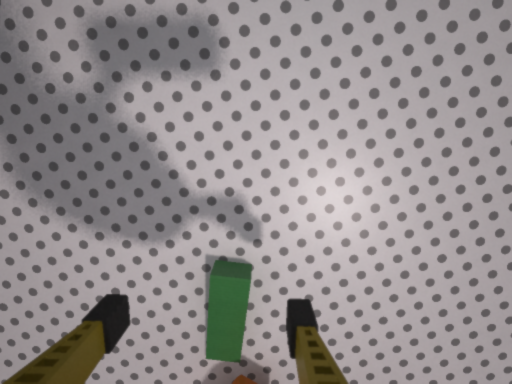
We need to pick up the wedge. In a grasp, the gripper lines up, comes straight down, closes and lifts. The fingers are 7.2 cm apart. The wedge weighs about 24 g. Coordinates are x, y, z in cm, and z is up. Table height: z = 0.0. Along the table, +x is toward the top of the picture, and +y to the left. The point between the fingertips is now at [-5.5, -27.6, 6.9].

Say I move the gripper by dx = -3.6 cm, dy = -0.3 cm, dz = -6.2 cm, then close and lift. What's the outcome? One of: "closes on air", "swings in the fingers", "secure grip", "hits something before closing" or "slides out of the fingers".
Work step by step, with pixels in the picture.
Open fingertips: [179, 300] and [281, 302]
Their height above the table: 0.8 cm
Way in: clear.
The fingers overlap it by 1.0 cm from their tips.
Width at the pads: 2.7 cm
Once gripped, the pads press on it about 5° from head-on.
Weight: about 24 g
Center of mass: [228, 305], 0.4 cm horizontally from the middle of where it's gripped
The pads can hold that.
Answer: secure grip
